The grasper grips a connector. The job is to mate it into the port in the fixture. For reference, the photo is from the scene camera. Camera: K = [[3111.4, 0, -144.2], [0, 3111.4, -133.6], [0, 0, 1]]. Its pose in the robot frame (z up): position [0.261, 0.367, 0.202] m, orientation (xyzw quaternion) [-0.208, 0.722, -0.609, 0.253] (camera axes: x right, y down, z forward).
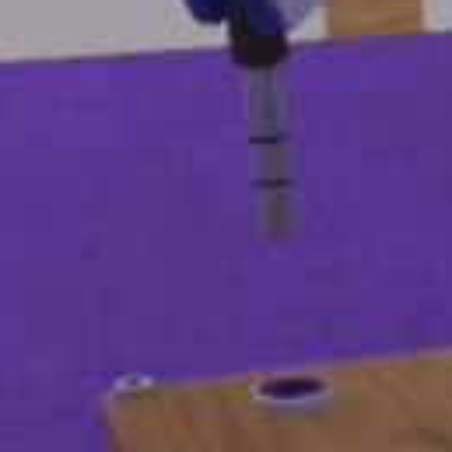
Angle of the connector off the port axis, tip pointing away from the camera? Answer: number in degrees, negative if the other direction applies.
0
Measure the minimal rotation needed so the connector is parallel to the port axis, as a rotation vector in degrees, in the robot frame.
[0, 0, 0]
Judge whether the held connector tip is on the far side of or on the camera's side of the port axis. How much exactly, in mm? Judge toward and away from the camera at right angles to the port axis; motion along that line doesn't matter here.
0 mm
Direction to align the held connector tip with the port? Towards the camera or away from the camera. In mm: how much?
0 mm
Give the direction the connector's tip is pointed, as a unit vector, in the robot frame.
[0.00, 0.00, -1.00]
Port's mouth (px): (292, 388)
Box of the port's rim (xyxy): [271, 381, 313, 394]
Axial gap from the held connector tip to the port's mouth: 26 mm
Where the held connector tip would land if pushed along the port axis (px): (292, 388)
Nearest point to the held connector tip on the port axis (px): (277, 235)
